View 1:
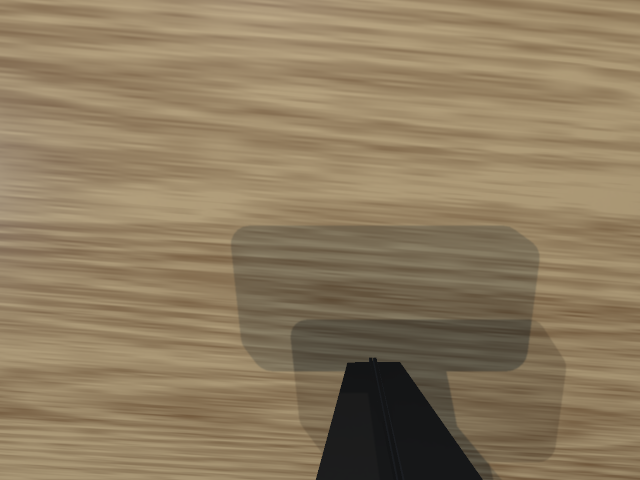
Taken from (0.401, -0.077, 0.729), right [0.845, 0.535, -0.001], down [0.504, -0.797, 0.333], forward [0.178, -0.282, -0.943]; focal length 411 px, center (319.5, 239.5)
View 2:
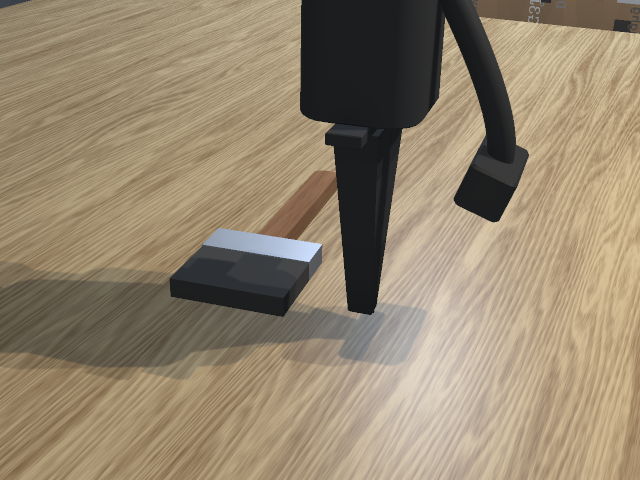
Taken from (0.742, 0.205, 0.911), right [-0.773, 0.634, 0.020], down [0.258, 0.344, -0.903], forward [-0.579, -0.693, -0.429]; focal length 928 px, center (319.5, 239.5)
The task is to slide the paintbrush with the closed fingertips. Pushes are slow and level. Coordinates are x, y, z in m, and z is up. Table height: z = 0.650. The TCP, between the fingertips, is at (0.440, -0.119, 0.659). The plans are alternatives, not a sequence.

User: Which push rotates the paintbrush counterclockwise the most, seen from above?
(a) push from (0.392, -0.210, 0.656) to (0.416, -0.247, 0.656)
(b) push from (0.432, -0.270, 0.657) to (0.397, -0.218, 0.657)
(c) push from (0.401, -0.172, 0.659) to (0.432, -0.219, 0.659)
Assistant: (a)
